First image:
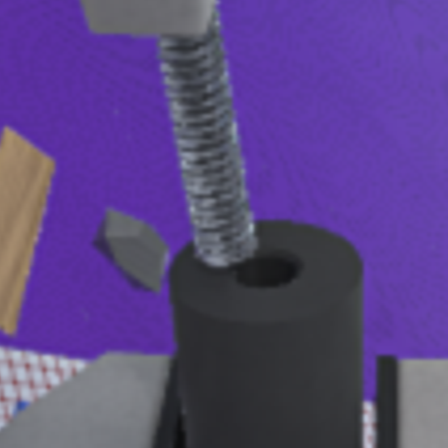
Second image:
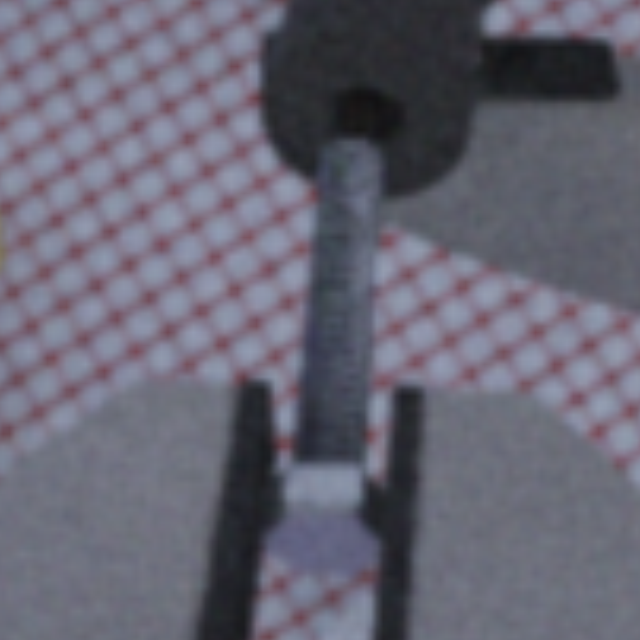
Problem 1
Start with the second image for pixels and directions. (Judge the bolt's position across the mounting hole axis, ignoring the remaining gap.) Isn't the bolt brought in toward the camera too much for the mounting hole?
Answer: No

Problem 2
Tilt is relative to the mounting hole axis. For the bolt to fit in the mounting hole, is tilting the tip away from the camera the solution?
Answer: Yes

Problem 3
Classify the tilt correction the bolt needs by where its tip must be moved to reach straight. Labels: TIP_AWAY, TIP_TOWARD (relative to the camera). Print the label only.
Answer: TIP_AWAY

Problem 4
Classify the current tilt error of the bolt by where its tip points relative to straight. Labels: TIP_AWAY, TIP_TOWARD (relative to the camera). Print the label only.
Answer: TIP_TOWARD

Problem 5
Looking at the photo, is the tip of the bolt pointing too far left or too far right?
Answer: It's pointing too far left.
